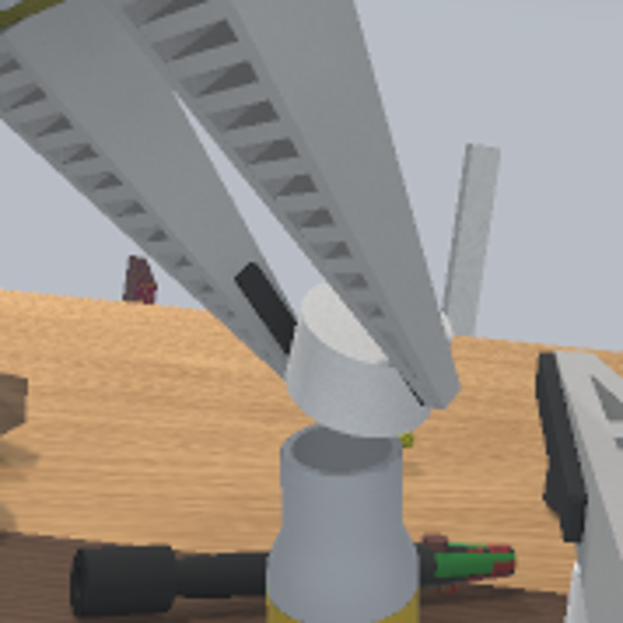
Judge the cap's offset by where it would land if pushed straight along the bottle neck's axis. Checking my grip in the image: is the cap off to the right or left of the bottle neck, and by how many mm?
Right, 3.0 mm

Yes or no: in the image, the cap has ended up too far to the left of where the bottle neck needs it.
No

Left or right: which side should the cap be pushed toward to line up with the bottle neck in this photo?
left

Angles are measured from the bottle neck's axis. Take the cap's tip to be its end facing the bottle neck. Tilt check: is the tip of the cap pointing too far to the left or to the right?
left

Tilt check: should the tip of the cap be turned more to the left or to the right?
right

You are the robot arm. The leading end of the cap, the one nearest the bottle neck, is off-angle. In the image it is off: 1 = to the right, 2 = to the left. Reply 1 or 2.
2

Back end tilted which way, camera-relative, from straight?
Toward the camera.
